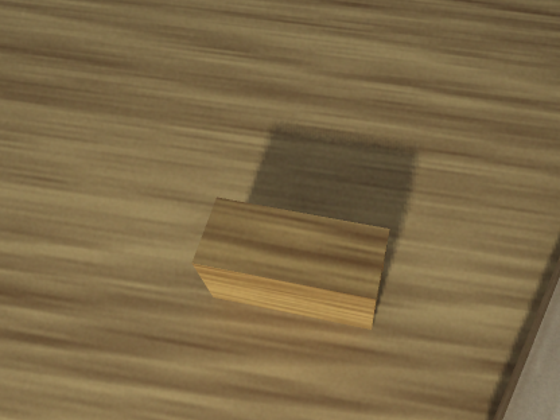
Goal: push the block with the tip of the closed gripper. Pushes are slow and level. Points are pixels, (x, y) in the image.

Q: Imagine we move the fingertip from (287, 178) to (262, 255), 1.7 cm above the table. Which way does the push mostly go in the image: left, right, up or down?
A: down

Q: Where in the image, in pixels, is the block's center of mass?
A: (296, 265)

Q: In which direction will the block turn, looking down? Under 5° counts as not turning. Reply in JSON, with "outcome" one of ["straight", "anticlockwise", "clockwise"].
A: {"outcome": "anticlockwise"}
